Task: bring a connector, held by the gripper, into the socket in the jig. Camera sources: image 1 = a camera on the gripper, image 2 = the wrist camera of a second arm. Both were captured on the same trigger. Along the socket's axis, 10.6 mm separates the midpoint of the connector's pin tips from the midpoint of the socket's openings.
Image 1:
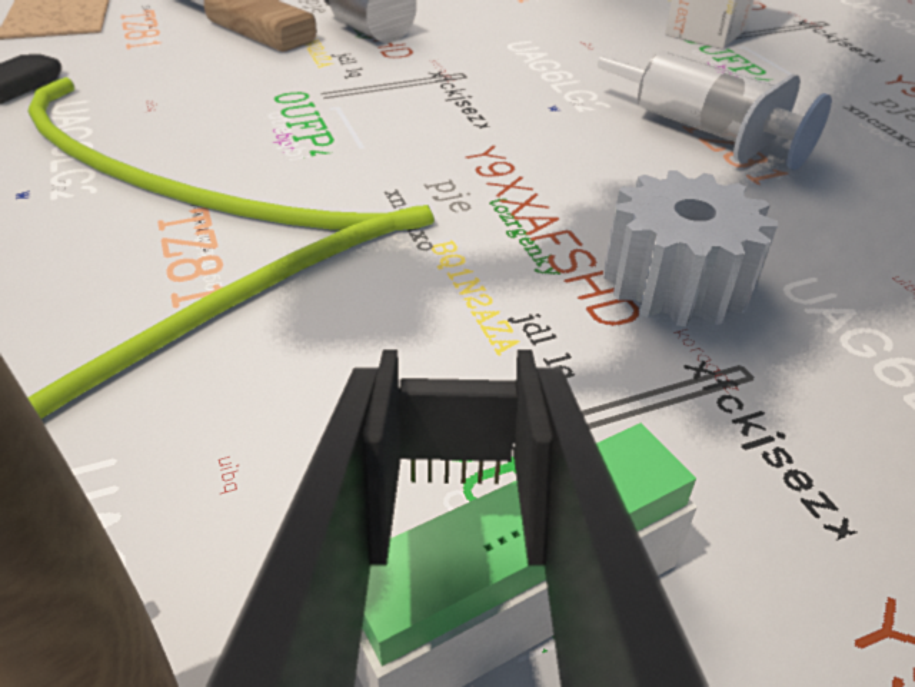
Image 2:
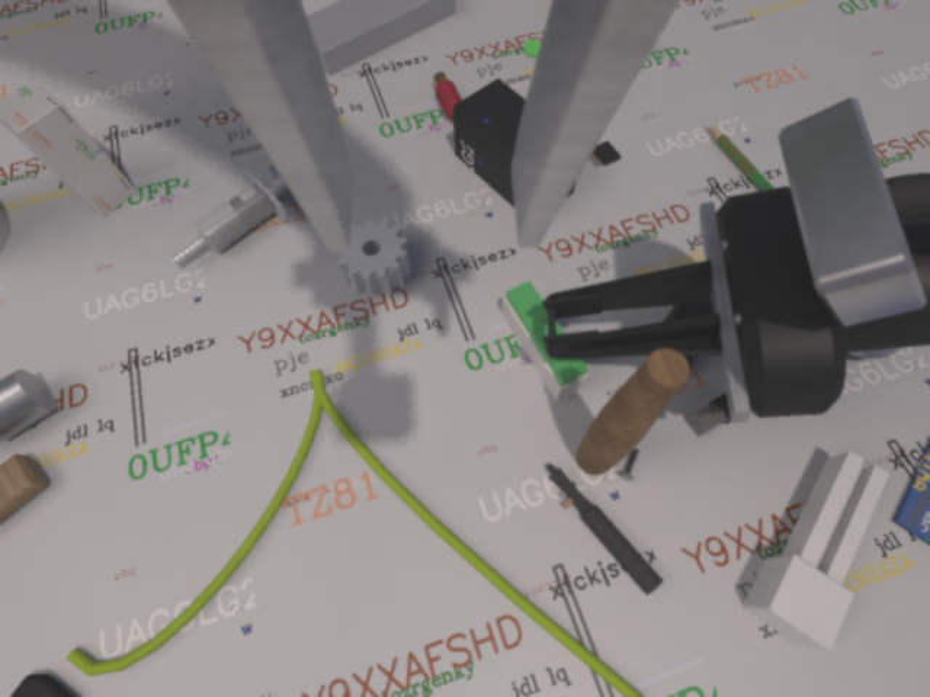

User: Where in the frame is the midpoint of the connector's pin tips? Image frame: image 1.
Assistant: [454, 481]
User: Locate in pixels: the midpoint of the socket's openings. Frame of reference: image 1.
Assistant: [522, 530]
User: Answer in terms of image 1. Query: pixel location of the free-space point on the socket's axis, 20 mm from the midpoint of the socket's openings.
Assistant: [532, 449]
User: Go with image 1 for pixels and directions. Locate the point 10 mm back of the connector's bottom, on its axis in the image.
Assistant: [456, 434]
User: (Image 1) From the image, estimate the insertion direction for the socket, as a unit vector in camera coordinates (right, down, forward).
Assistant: [-0.02, 0.74, 0.67]
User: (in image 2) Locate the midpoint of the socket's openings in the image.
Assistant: [550, 330]
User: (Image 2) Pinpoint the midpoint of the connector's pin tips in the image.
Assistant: [550, 340]
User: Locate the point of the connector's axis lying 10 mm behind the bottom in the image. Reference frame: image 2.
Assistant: [551, 331]
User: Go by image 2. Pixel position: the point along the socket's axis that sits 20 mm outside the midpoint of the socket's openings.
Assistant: [555, 312]
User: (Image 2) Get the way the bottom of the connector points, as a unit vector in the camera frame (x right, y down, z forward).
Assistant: [0.11, 0.43, 0.89]
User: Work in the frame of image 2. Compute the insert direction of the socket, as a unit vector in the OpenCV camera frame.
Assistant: [0.02, 0.42, 0.91]
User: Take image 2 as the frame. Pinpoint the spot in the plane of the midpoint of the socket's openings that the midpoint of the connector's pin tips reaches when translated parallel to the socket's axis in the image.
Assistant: [548, 349]
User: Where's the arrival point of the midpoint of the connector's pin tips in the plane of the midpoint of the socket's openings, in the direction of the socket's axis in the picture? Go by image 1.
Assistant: [453, 522]
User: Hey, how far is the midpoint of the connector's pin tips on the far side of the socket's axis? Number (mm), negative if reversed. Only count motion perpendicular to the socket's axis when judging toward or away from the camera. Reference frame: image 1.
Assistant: 0.4
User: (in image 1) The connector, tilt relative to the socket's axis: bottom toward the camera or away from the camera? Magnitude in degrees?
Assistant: Toward, 5°
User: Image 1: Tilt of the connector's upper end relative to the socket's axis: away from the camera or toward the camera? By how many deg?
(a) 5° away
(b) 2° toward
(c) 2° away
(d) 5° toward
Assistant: a
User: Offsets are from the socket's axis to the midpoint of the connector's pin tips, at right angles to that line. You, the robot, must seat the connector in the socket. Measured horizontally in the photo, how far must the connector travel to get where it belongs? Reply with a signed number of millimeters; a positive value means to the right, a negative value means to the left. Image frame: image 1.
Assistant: +11.1 mm
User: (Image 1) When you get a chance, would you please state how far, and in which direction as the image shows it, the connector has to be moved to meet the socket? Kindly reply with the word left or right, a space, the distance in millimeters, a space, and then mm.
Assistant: right 11.1 mm
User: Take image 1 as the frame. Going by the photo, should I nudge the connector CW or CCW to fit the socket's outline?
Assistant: Nudge it 30° CCW.
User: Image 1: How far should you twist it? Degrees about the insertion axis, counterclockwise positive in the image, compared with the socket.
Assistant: +30
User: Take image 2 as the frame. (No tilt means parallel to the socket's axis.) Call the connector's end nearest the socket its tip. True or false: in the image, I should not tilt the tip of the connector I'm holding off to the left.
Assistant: False
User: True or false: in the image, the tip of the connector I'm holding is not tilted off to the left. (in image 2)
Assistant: True
